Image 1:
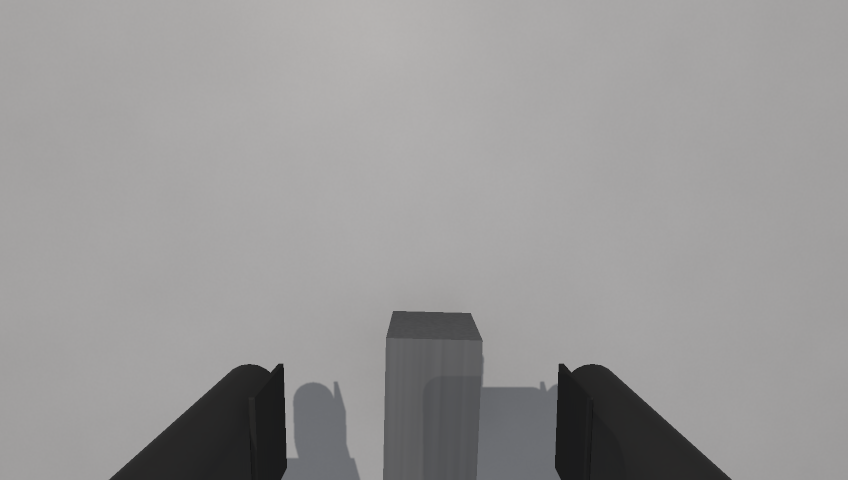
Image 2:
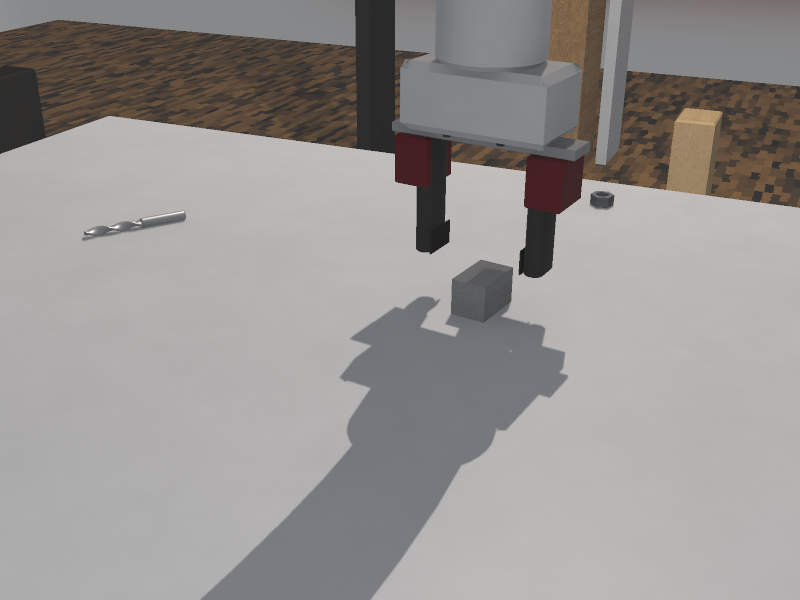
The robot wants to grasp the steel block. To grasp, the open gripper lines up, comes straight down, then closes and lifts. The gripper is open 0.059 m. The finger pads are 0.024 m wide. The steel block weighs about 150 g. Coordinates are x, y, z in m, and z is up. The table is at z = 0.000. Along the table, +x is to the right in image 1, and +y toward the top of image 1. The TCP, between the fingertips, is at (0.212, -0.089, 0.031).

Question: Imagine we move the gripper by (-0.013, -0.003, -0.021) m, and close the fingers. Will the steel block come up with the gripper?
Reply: Yes.

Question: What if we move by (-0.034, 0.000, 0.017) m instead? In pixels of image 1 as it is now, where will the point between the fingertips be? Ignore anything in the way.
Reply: (226, 469)
